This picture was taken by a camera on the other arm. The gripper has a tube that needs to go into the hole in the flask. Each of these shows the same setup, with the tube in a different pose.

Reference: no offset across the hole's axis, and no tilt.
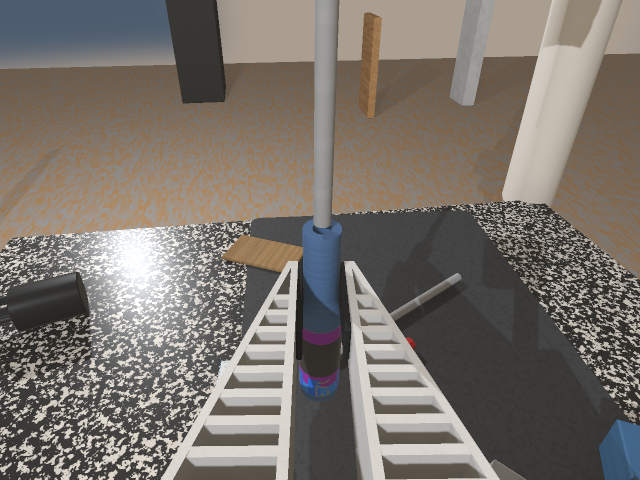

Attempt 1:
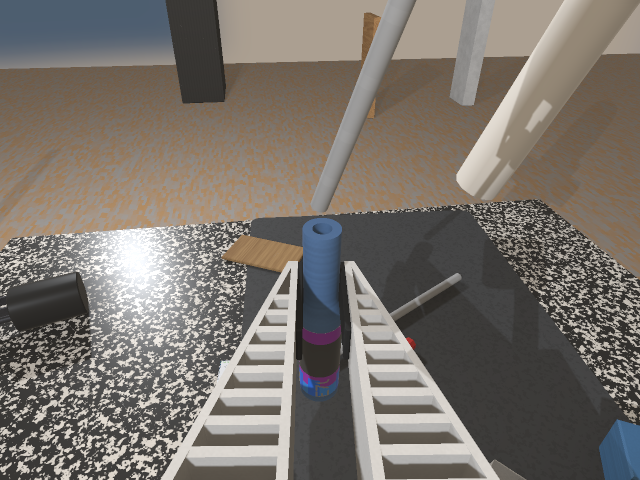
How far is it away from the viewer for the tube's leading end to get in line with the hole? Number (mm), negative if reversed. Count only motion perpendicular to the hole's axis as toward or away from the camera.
-2.4
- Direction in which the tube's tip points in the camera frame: [-0.29, 0.66, 0.69]

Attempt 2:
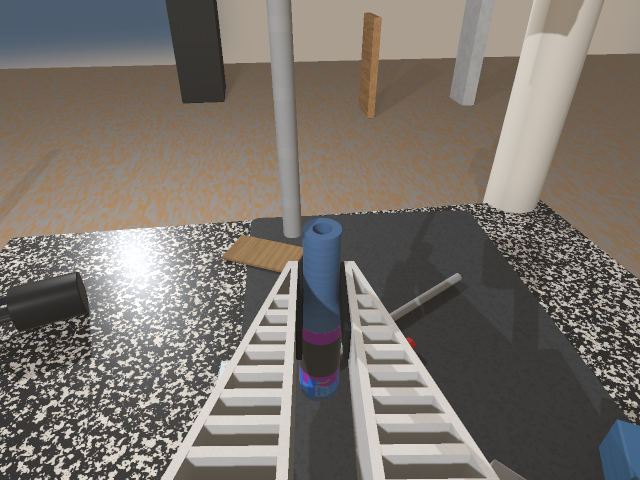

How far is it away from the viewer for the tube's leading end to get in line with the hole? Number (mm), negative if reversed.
4.1
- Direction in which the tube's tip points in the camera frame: [0.02, 0.83, 0.56]

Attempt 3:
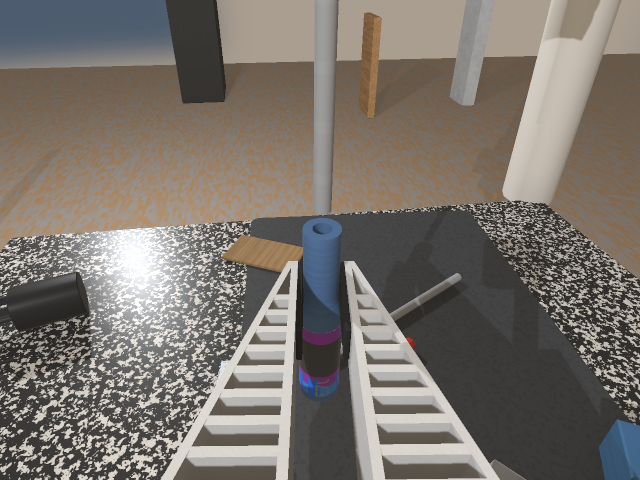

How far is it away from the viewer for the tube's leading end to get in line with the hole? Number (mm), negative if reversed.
-1.7
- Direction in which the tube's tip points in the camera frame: [-0.01, 0.81, 0.58]

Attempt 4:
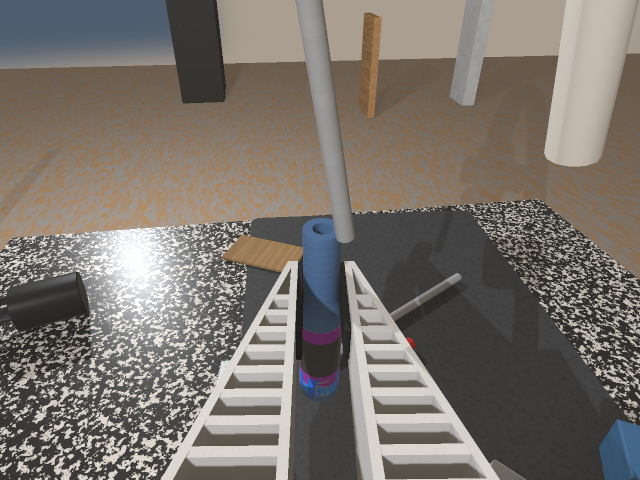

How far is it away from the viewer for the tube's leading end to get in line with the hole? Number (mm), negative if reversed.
8.5
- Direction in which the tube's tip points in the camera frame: [0.16, 0.78, 0.61]

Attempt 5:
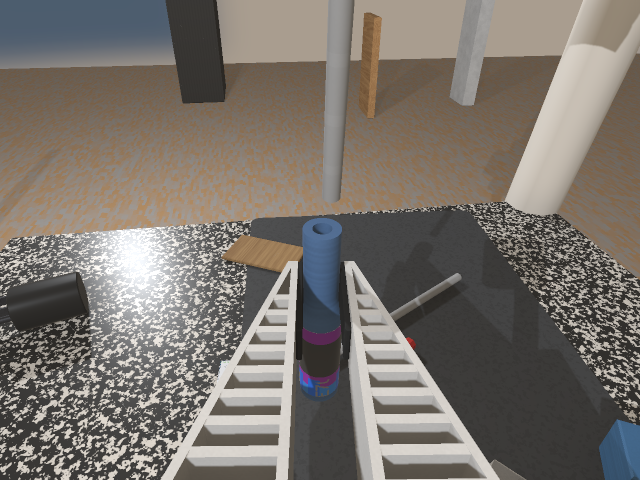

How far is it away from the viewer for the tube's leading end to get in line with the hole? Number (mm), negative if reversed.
-2.0
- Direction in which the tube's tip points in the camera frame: [-0.02, 0.70, 0.72]

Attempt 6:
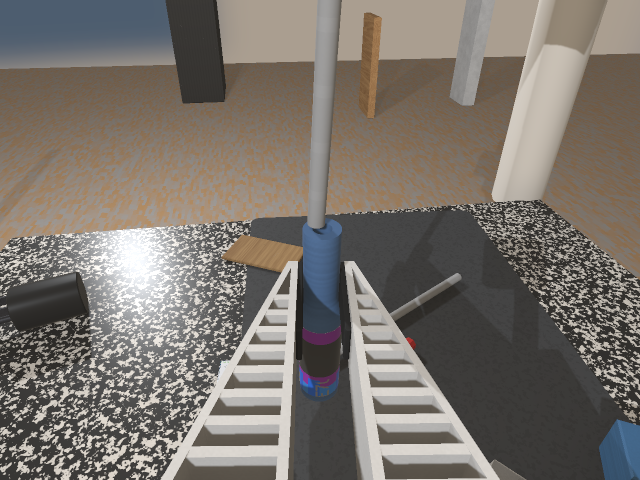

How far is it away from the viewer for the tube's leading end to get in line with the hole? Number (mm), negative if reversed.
-2.4
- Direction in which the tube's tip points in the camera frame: [-0.05, 0.80, 0.60]

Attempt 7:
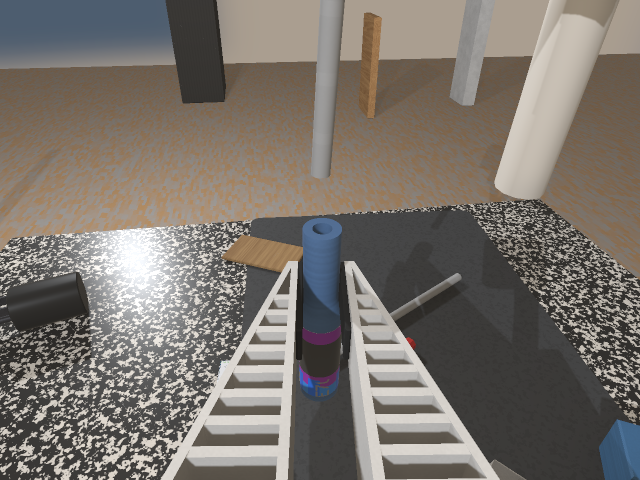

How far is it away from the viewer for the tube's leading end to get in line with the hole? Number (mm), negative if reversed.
0.7
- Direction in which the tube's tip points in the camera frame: [-0.06, 0.80, 0.59]
